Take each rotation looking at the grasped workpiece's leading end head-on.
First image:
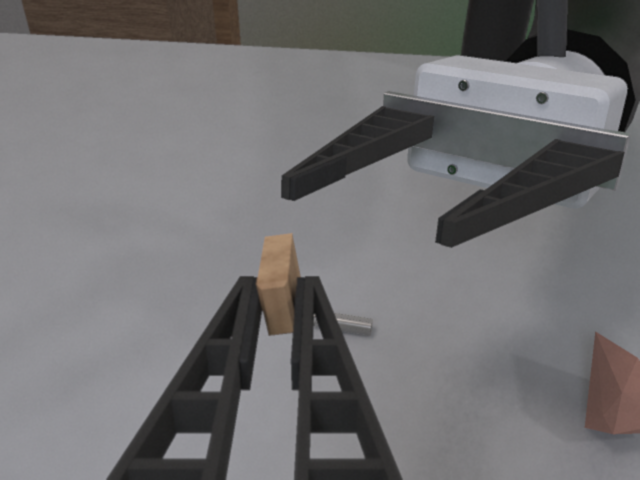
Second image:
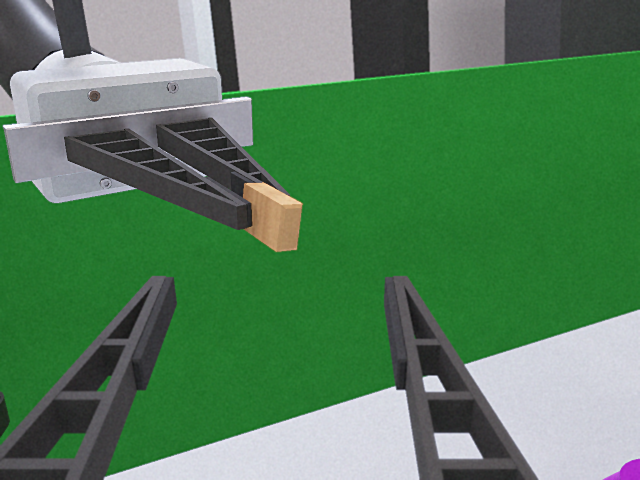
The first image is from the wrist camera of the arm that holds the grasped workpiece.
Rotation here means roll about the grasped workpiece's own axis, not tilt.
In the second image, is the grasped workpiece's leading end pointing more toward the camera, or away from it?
toward
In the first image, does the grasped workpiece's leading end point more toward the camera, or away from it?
away
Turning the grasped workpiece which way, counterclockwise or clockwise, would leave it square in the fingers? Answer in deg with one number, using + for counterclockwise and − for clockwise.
8.6
